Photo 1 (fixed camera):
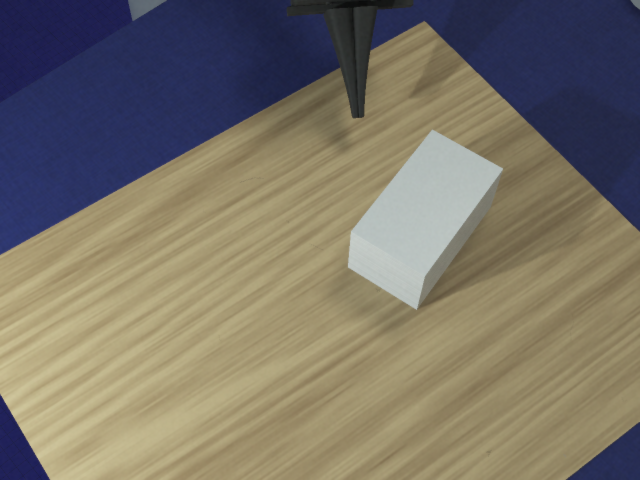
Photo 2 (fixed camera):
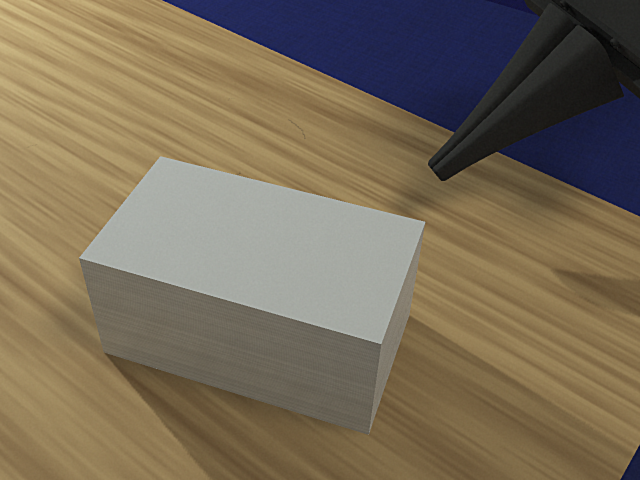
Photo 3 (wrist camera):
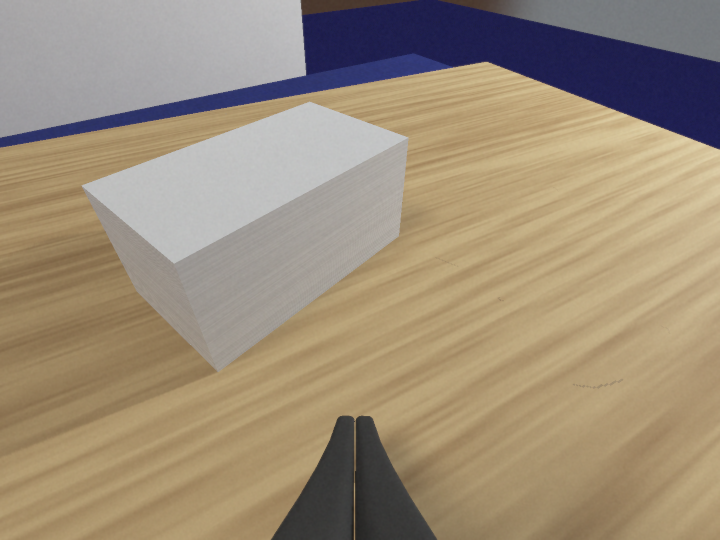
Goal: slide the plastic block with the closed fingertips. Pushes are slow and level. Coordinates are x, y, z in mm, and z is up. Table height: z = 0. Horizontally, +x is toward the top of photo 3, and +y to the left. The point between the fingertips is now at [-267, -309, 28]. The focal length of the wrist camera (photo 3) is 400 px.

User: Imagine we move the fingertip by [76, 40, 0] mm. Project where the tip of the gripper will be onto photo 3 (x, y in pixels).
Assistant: [254, 240]

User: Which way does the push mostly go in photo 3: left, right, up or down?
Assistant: up

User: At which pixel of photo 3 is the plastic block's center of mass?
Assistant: [271, 215]

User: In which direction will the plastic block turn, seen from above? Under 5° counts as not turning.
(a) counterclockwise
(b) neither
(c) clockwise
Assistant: c

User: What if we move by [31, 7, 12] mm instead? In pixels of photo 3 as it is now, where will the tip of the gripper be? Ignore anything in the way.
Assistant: [330, 304]

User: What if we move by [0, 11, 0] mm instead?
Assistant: [310, 429]

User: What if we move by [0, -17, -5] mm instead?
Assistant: [422, 438]
